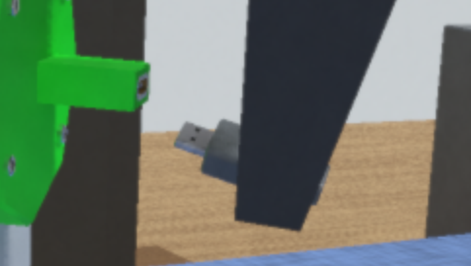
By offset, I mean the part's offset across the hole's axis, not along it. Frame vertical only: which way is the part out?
Toward the bottom
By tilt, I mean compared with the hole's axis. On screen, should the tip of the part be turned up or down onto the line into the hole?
down
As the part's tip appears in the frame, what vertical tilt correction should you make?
Tip tilted down
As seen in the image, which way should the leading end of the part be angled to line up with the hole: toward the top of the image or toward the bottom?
bottom
